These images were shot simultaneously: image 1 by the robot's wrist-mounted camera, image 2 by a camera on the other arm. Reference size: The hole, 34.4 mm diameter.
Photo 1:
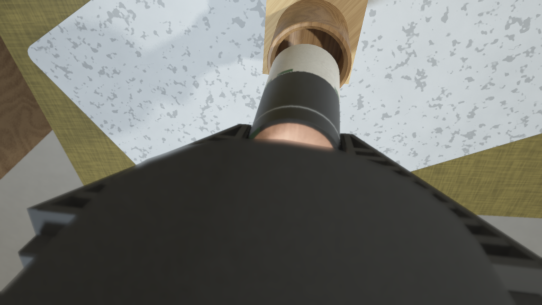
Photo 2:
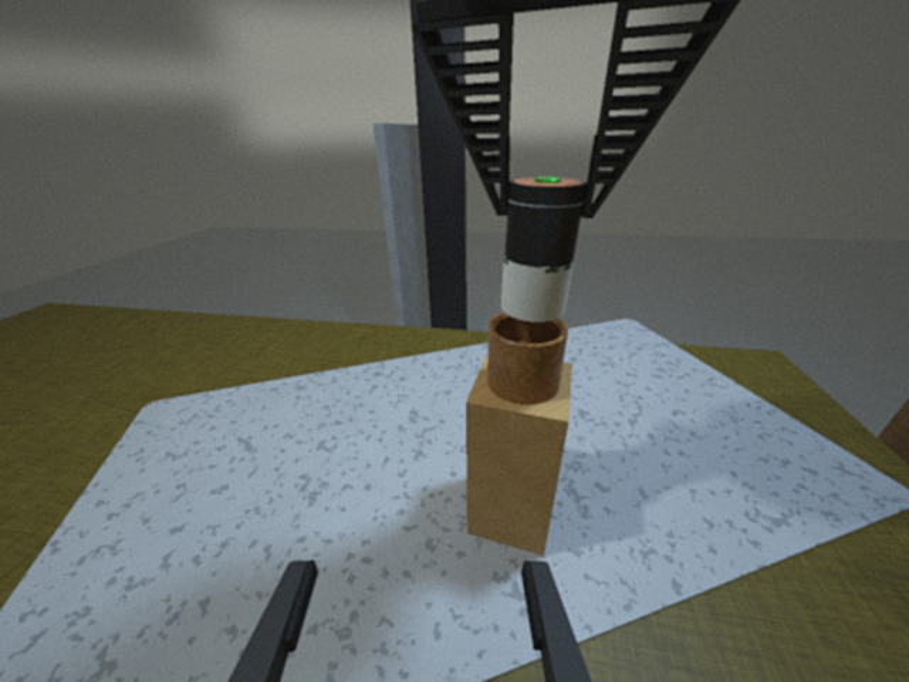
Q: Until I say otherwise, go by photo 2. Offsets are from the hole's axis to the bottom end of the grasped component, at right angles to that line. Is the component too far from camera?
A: Yes

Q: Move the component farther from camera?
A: No

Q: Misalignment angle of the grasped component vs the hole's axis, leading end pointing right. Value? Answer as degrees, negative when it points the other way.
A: -1

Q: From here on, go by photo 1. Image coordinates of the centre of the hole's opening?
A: (308, 64)

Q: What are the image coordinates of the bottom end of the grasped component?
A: (304, 77)

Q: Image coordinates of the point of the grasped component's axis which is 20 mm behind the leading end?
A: (301, 98)

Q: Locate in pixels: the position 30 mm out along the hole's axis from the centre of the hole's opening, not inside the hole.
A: (305, 95)

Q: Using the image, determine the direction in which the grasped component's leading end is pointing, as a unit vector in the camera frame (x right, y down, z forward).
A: [0.14, -0.63, 0.76]

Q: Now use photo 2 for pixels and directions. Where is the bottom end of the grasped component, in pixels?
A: (532, 307)

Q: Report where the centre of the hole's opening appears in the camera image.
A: (527, 325)

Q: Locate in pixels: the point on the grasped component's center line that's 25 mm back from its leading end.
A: (537, 261)

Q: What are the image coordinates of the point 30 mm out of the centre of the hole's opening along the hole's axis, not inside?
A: (532, 271)

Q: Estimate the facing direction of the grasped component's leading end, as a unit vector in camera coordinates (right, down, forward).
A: [0.00, 0.86, 0.51]

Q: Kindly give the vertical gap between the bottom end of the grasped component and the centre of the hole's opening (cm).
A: 1.0

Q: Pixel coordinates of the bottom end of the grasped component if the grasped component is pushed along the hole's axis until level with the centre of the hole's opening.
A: (530, 324)

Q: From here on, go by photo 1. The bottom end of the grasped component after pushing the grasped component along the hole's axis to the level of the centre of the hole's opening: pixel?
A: (305, 68)

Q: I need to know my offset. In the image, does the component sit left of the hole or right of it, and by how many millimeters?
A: Left of it, 1 mm

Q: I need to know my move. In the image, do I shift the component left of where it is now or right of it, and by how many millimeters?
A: Right of it, 1 mm

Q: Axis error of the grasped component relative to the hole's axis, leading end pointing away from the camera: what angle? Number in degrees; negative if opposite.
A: 0
